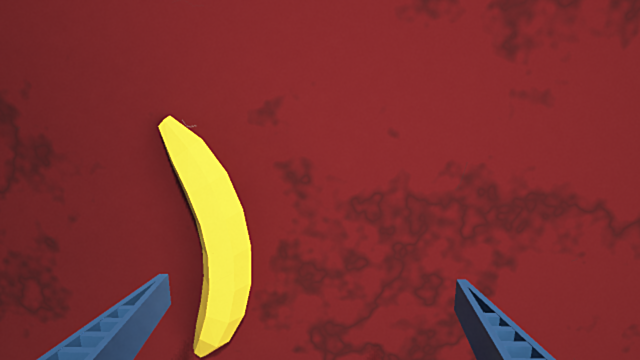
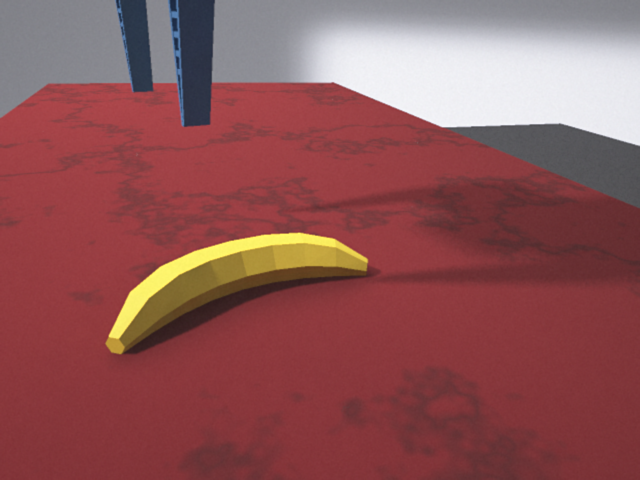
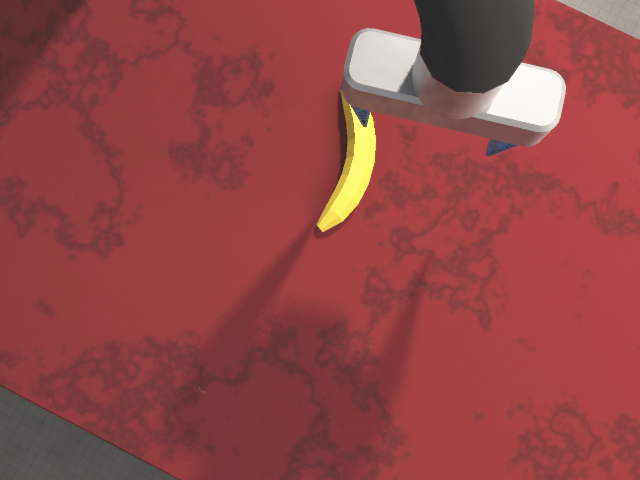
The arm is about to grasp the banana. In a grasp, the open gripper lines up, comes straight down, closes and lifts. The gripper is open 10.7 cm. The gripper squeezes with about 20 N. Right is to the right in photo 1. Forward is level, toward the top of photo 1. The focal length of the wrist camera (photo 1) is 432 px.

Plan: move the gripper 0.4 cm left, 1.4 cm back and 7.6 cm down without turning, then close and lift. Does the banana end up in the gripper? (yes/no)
no

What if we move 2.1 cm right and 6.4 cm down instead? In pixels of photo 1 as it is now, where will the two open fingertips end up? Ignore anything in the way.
(255, 229) and (463, 232)
